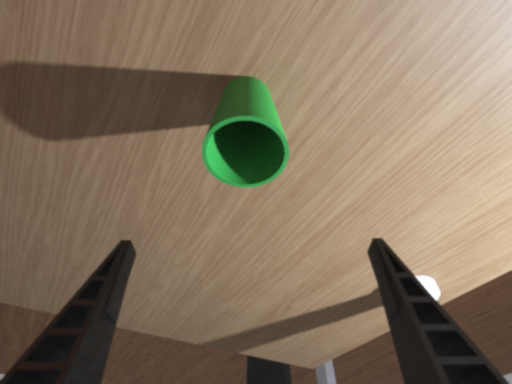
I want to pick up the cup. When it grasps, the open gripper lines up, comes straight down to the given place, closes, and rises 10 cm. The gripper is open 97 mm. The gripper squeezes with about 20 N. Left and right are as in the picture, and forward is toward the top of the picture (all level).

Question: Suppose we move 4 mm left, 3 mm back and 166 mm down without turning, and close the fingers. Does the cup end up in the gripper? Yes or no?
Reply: No
